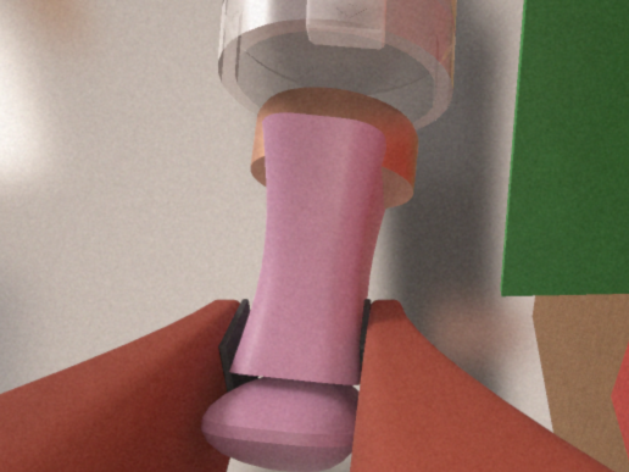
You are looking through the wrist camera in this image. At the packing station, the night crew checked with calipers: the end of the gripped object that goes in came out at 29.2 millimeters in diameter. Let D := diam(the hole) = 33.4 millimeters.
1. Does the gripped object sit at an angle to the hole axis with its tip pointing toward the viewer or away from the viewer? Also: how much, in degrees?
0 degrees
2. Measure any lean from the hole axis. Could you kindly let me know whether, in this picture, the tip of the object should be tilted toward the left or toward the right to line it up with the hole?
The tip should be tilted toward the left.
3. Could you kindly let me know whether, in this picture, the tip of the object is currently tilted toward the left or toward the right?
The tip is tilted toward the right.
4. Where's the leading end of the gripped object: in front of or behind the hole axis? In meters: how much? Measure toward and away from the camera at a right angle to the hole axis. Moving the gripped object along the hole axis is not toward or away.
behind, 0.008 m
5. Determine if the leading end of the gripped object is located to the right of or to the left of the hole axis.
right
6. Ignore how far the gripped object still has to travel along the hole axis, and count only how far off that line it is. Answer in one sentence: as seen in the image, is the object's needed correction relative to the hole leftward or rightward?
Its needed correction is leftward.
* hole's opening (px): x=337, y=91
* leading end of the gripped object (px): x=339, y=127
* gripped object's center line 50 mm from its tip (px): x=307, y=402
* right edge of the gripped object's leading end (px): x=414, y=139
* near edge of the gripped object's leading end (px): x=342, y=89
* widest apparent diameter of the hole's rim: 202 px
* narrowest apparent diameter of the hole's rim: 100 px
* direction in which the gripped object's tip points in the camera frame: [0.11, -0.99, 0.08]
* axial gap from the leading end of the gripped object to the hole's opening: 0.003 m
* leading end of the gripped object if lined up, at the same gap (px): x=336, y=106
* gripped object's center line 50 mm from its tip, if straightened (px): x=323, y=403
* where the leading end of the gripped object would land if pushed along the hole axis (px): x=340, y=113
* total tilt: 3 degrees
